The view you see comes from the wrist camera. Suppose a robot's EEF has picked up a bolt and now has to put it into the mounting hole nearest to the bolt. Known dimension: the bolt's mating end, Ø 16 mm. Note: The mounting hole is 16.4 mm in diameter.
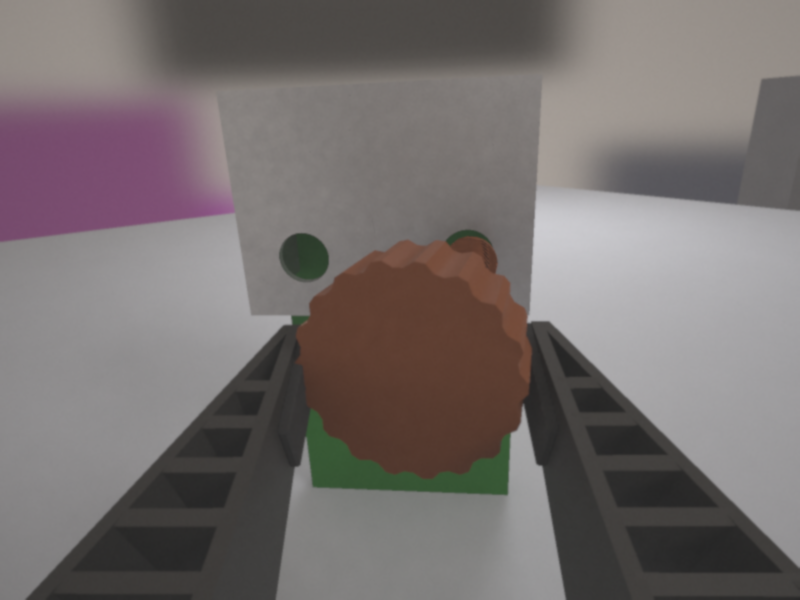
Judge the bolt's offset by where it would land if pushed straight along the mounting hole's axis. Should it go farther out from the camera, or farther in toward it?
Farther in toward the camera, 0.7 mm.

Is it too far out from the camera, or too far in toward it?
Too far out from the camera, 0.7 mm.

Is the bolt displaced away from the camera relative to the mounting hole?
Yes

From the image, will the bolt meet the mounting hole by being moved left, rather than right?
Yes

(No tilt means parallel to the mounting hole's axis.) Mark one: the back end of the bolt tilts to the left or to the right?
left

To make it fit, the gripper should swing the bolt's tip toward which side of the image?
Left

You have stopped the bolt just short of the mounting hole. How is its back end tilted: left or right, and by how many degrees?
Left, 10.2°

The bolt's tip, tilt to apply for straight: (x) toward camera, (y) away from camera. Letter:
x

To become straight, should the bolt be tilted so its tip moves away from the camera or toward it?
It should be tilted so its tip moves toward the camera.
